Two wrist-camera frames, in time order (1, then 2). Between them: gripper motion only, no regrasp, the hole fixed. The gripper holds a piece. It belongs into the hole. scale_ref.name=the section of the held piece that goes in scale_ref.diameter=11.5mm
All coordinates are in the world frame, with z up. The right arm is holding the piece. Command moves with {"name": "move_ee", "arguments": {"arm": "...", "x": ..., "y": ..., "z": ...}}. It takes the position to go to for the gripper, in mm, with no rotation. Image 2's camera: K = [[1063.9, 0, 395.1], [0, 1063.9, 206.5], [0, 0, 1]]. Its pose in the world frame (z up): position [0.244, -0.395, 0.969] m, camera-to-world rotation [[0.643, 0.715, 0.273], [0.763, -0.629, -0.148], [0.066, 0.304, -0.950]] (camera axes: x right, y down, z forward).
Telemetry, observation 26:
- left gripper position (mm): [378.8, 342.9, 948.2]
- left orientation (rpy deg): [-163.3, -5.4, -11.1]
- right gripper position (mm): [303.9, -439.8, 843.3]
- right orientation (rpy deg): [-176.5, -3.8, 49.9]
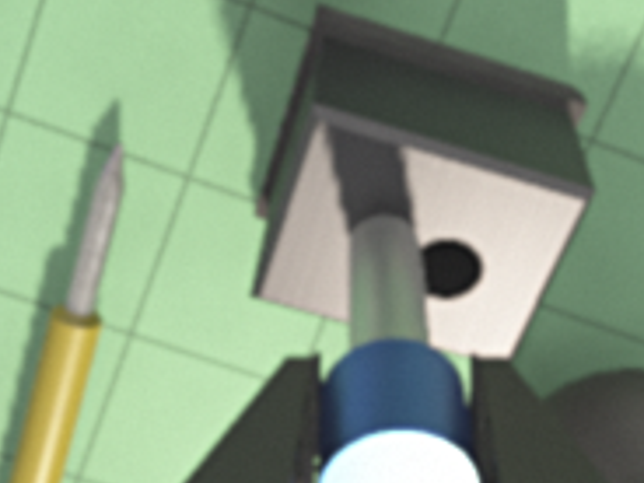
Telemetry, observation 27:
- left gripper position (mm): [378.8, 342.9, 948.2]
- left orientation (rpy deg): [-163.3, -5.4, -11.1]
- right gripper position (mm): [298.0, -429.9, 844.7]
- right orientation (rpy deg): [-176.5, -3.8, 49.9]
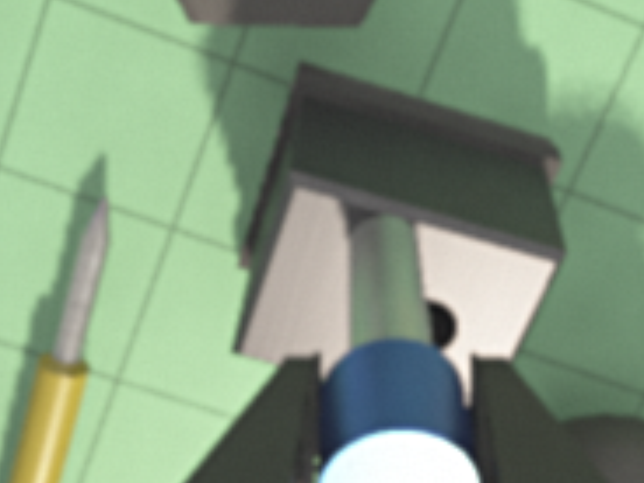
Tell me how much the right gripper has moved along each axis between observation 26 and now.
[-5.9, 9.9, 1.4]
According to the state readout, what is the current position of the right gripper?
[298.0, -429.9, 844.7]
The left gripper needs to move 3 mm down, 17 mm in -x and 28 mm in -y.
{"name": "move_ee", "arguments": {"arm": "left", "x": 361.8, "y": 314.9, "z": 945.2}}
